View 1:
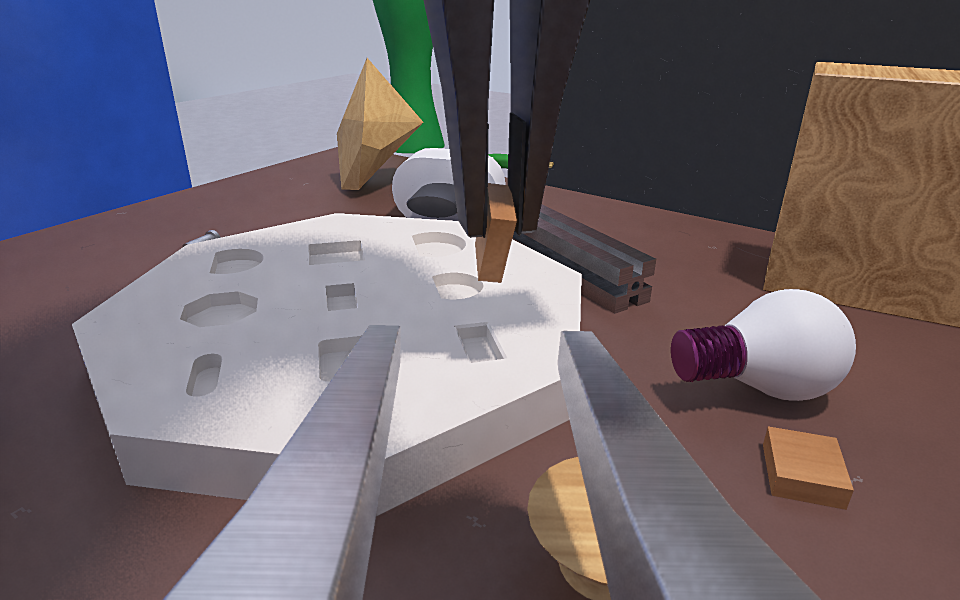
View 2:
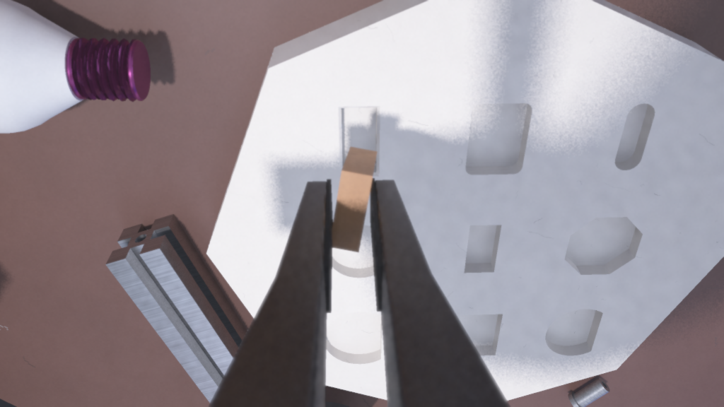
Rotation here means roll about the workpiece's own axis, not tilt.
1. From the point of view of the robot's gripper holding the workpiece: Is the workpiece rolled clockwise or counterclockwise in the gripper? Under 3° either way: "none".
Clockwise
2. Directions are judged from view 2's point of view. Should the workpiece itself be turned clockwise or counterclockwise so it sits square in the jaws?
Counterclockwise
